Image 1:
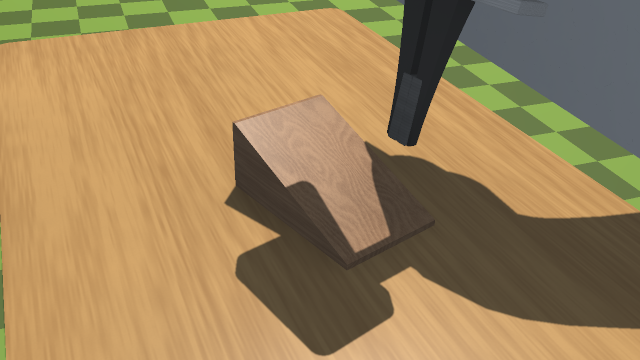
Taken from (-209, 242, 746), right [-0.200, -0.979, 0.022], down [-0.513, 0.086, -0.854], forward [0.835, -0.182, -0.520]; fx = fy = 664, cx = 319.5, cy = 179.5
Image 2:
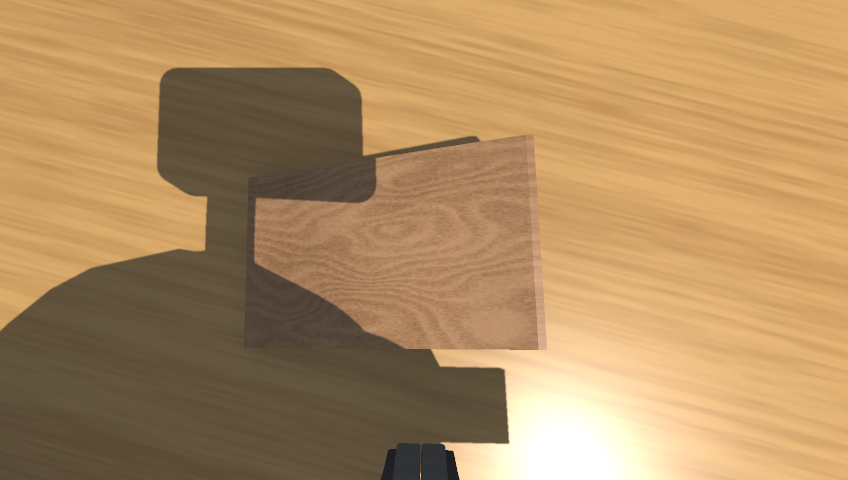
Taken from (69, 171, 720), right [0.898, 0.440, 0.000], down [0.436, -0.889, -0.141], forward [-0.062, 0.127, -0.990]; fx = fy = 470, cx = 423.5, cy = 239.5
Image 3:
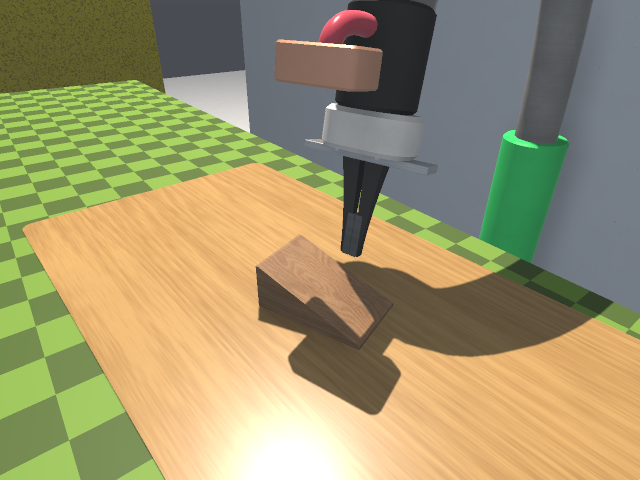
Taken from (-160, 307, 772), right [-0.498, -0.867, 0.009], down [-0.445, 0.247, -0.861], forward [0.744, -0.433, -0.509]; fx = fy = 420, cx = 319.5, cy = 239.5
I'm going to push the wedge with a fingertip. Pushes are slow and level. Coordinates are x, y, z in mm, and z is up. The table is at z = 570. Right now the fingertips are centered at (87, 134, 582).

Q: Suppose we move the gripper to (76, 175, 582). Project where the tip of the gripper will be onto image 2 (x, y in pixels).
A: (449, 304)

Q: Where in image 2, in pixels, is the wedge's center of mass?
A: (418, 252)

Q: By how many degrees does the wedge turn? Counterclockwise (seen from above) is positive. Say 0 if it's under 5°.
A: 7
